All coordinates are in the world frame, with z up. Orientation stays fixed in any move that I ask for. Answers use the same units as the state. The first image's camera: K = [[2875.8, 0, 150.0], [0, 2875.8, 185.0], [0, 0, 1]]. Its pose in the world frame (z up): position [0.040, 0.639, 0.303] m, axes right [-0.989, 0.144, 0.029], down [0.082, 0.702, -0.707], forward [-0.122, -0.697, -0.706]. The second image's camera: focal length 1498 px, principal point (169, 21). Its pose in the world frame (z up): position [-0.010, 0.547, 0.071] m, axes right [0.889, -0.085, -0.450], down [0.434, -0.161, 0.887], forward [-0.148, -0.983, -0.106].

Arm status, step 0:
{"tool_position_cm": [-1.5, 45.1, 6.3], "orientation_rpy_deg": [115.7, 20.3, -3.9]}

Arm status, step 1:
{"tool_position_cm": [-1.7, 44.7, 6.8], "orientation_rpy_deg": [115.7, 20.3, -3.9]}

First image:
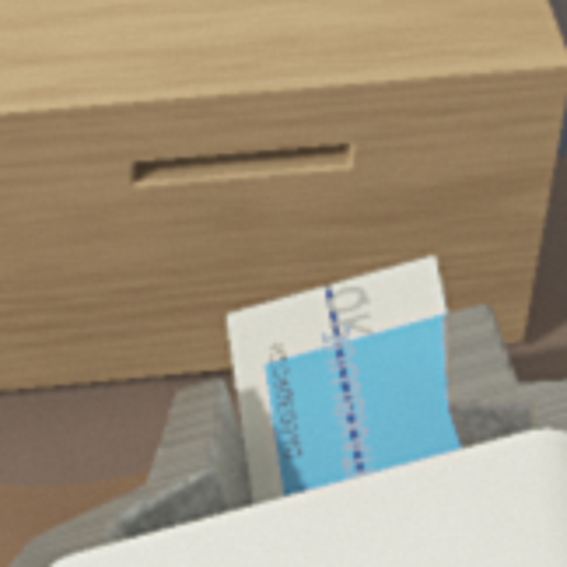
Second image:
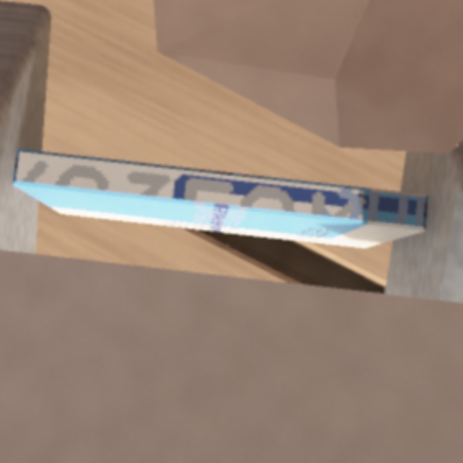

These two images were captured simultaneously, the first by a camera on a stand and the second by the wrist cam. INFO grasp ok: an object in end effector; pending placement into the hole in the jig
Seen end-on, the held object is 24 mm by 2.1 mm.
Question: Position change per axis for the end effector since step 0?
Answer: [-0.2, -0.4, 0.5]

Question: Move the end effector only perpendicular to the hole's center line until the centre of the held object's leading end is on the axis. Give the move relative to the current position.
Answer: [0.6, 0.0, 0.0]

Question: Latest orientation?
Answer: [115.7, 20.3, -3.9]
